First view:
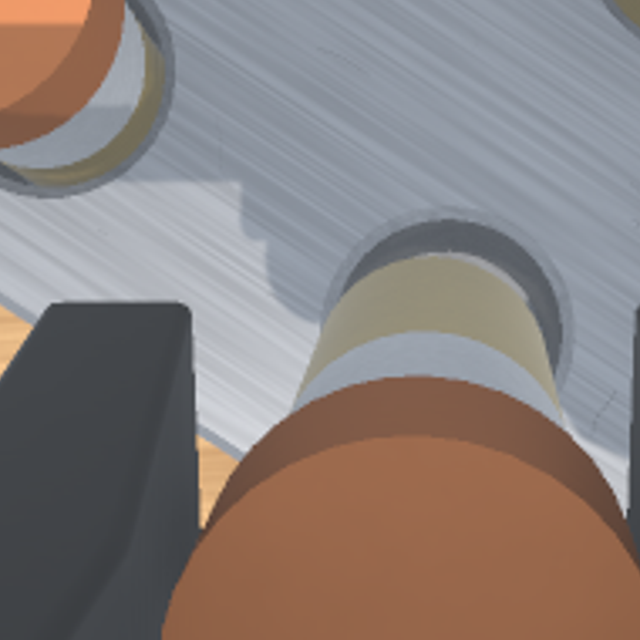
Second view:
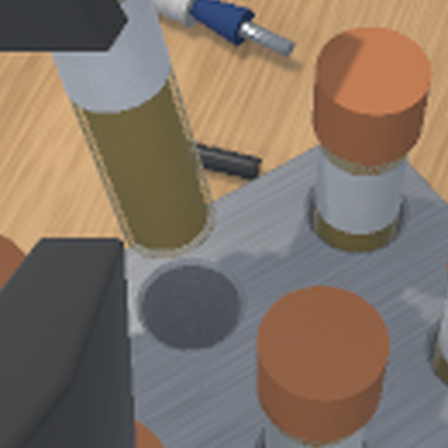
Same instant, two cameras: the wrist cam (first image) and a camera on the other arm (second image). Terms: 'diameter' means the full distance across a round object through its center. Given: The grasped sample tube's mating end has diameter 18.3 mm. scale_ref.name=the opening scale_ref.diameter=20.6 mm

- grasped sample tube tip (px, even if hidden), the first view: (431, 370)
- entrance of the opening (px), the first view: (447, 333)
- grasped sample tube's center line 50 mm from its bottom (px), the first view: (421, 519)
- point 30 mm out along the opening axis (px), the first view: (450, 314)
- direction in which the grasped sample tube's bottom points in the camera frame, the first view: [0.02, -0.20, 0.98]
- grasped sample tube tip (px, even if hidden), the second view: (170, 224)
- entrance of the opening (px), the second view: (191, 303)
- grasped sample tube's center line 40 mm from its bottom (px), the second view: (117, 72)
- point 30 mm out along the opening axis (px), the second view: (185, 219)
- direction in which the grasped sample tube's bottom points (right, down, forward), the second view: [0.14, 0.58, 0.80]
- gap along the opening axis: 24 mm
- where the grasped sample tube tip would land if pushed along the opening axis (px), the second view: (175, 291)
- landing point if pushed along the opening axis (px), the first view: (431, 379)
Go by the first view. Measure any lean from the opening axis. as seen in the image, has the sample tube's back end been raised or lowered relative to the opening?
it's been lowered.
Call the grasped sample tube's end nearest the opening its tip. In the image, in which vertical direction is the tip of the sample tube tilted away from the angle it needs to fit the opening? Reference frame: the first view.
Up
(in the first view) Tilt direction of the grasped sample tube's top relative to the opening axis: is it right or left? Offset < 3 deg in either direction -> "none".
none
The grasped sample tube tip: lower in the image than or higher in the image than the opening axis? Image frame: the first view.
lower
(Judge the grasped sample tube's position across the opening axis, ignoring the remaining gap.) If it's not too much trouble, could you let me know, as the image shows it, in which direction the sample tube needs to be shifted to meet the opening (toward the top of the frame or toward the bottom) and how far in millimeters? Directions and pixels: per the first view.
Toward the top of the frame, 4 mm
